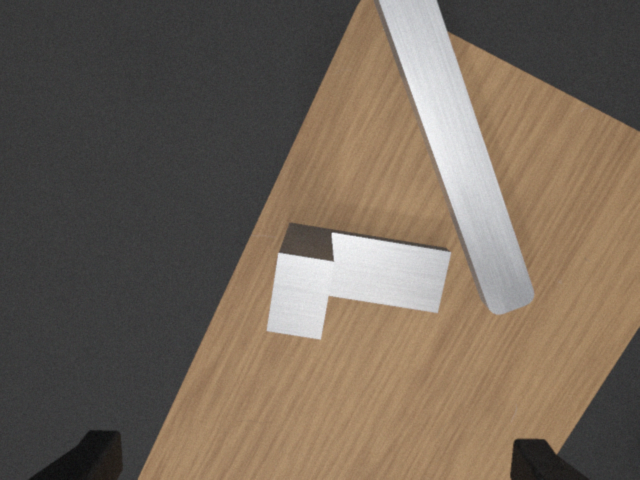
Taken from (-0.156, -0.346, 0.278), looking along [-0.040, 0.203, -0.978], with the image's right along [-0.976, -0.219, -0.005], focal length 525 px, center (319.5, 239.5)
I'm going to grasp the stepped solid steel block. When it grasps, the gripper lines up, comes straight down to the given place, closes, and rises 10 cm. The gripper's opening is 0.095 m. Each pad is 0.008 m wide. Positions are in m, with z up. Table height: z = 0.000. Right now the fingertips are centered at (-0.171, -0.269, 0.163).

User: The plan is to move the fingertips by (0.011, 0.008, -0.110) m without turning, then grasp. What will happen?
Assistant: It's held firmly, and lifts cleanly.

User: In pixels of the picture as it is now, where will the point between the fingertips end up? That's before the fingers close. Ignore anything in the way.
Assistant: (291, 316)

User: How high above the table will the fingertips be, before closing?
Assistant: 0.053 m
